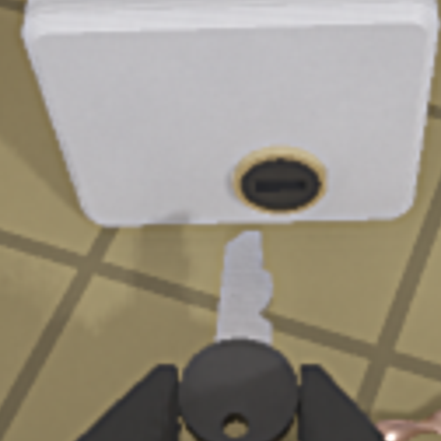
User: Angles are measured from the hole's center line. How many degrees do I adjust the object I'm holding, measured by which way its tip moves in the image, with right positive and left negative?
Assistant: -4°
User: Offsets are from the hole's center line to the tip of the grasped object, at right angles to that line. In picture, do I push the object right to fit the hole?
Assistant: Yes
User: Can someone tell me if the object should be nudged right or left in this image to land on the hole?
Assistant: It should be nudged right.
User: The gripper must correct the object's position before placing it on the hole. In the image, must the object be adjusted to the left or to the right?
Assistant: To the right
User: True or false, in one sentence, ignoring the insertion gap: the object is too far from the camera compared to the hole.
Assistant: False, it is not too far from the camera.
